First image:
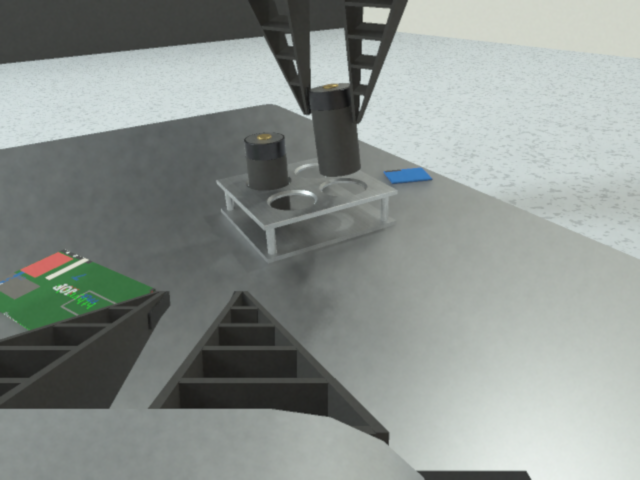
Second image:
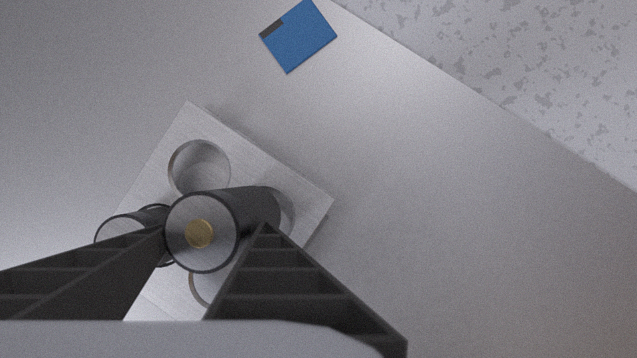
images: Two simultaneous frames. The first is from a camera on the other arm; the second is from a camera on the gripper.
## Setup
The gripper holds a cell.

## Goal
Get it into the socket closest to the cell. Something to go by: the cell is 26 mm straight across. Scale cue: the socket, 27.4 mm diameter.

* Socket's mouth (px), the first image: [343, 186]
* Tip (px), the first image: [340, 170]
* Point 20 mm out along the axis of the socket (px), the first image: [342, 156]
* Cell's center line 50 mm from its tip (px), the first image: [330, 87]
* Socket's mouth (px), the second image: [262, 216]
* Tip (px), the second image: [252, 215]
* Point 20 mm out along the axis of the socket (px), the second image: [252, 221]
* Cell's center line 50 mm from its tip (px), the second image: [200, 233]
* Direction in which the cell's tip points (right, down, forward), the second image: [0.18, -0.03, 0.98]
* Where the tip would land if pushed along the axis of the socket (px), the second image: [257, 213]
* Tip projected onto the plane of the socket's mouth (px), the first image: [340, 185]
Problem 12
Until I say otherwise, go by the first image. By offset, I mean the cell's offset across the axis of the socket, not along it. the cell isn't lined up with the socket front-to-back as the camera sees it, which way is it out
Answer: back, away from the camera
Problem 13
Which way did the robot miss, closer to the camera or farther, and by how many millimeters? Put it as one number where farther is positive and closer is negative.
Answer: +2.3 mm
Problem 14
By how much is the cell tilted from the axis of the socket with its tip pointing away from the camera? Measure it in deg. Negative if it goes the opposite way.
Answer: -2
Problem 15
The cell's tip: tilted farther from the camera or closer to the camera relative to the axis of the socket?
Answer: Closer
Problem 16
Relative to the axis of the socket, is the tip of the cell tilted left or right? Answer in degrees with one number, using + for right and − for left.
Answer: 5
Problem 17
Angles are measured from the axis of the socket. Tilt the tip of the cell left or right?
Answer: Left
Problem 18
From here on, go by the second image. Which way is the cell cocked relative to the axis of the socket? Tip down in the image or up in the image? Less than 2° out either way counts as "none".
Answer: none
